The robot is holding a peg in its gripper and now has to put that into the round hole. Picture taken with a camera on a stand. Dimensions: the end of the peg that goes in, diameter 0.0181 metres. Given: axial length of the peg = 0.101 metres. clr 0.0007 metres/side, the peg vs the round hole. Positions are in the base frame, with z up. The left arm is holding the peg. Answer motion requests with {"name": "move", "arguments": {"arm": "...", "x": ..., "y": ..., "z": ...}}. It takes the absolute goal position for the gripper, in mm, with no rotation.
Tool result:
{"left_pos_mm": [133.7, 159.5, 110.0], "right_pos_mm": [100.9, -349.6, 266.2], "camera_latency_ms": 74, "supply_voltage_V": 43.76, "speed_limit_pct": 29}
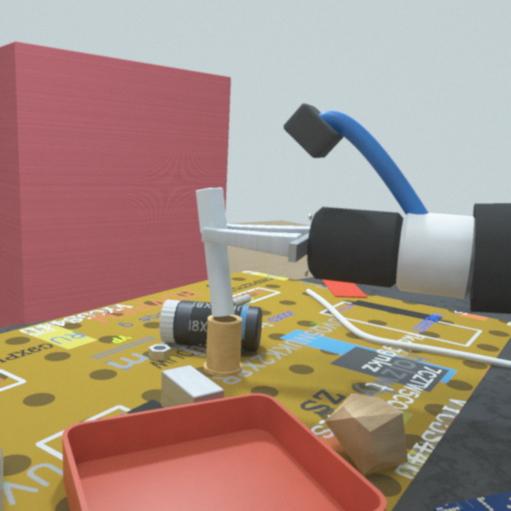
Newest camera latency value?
74 ms

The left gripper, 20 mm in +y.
{"name": "move", "arguments": {"arm": "left", "x": 133.7, "y": 179.5, "z": 110.0}}
